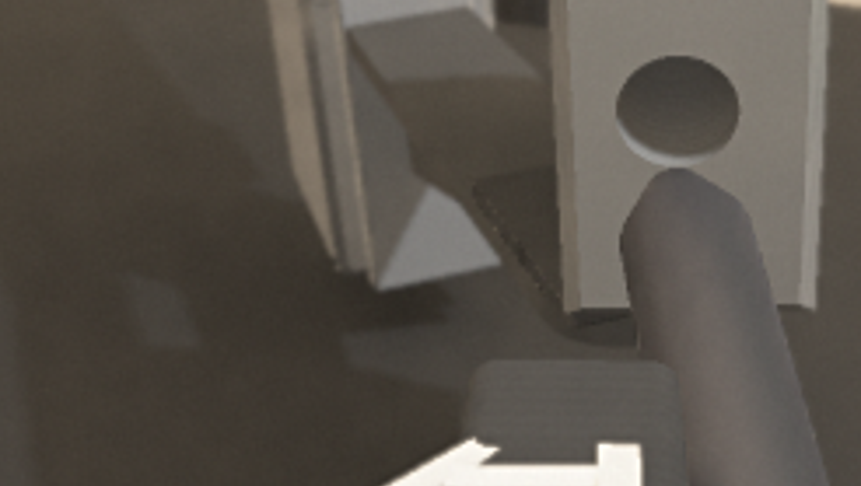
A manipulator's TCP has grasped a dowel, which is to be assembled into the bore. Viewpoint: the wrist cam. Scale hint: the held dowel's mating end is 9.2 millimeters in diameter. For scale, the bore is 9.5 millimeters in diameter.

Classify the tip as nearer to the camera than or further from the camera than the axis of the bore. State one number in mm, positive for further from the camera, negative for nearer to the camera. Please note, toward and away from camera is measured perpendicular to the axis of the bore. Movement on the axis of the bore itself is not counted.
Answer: 1.4

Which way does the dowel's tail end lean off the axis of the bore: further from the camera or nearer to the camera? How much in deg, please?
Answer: further, 6 degrees

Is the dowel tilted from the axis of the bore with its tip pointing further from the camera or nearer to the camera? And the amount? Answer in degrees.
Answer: nearer, 6 degrees
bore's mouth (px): (677, 112)
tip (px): (675, 193)
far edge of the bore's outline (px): (681, 166)
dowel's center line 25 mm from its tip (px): (733, 435)
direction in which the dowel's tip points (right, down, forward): [-0.10, -0.64, 0.77]
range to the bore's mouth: 12.0 cm
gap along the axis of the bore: 10.1 mm
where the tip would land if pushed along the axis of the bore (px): (671, 129)
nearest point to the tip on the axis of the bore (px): (681, 175)
